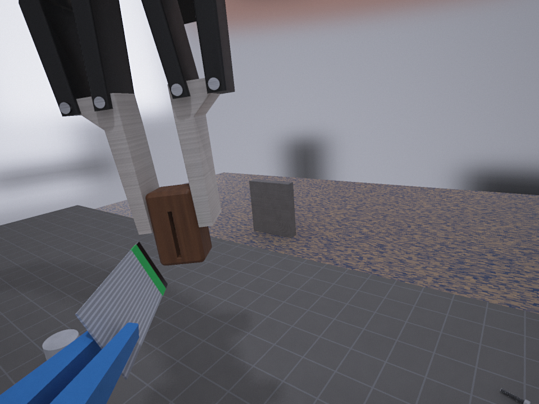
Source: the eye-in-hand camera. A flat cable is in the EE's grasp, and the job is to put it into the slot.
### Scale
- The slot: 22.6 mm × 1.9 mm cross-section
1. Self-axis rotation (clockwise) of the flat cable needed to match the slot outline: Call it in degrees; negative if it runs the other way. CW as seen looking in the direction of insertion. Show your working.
Across its tip, its midline runs from (138, 241) to (166, 284)
Matched to the slot, that would run from (147, 238) to (158, 287)
So it's rolled about 20° anticlockwise
=> 20
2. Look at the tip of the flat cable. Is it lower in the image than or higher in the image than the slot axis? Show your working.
Tip at (152, 263), slot at (174, 235)
Gap along the axis ≈ 20.2 mm
Pushed straight in, it lands at (170, 244)
Its miss has a component of 9.5 px toward the bottom of the picture
Scale that way ≈ 2.03 px/mm
Offset = 9.5 / 2.03 = 4.7 mm
=> lower
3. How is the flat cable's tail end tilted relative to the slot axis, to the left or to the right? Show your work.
Tip at (152, 263)
50 mm back along its center line: (108, 337)
If it were straight, that would be at (75, 346)
The difference has a component of 32.1 px to the right
At about 3.74 px/mm, that's 32.1 / 3.74 = 8.6 mm
Its tail end leans asin(8.6 / 50) = 10° that way, so its tip points to the left
=> right
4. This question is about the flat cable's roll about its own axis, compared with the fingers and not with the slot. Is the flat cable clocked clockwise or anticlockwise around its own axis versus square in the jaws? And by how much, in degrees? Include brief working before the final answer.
Across its tip, its midline runs from (138, 241) to (166, 284)
Square in the fingers, that would run from (152, 238) to (152, 288)
So it's rolled about 32° anticlockwise
=> anticlockwise, 32°
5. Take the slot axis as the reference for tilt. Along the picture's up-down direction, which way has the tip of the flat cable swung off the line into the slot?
Downward
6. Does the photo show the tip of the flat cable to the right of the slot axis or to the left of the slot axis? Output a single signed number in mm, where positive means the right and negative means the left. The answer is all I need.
-2.3
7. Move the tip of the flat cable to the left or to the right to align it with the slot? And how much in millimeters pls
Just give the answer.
right, 2.3 mm
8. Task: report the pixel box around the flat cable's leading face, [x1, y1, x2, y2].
[137, 241, 167, 285]
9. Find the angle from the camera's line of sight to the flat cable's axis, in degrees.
25°
